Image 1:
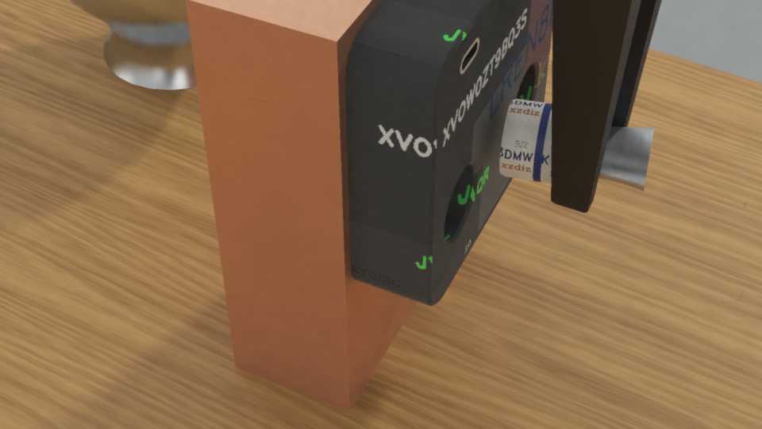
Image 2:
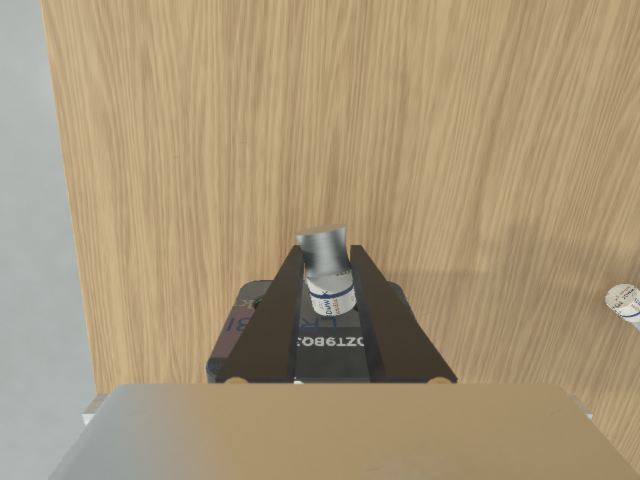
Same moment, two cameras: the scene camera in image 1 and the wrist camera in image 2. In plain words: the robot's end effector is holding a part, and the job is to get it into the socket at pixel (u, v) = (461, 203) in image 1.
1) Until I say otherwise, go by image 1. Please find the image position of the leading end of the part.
x=506, y=137
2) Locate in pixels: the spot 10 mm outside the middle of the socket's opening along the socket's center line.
x=501, y=215
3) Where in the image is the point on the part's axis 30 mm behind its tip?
x=636, y=156
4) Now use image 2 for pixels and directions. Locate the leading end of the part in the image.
x=334, y=304
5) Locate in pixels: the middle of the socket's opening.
x=370, y=302
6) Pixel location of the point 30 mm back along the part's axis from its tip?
x=321, y=236
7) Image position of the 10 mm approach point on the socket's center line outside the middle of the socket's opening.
x=371, y=281
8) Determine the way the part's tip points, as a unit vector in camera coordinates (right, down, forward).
[0.18, 0.92, 0.34]
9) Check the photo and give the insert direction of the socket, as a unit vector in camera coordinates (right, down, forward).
[0.00, 0.95, 0.32]
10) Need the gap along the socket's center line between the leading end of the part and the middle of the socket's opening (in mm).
4.4 mm
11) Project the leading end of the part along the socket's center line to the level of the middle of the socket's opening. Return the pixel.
x=334, y=313
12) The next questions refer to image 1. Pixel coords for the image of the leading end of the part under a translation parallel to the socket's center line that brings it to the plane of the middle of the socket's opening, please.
x=489, y=131
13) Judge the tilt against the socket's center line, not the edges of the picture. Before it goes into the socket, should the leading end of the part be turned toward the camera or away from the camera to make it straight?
away
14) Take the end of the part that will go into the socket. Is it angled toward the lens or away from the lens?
Toward the lens
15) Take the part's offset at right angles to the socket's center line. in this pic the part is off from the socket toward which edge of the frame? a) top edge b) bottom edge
a
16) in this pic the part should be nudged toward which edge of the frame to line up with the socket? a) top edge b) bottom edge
b
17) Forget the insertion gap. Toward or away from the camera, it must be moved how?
Toward the camera
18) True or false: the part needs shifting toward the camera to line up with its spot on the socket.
True
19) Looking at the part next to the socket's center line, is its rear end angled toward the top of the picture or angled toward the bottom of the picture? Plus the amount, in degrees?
up, 8.1 degrees
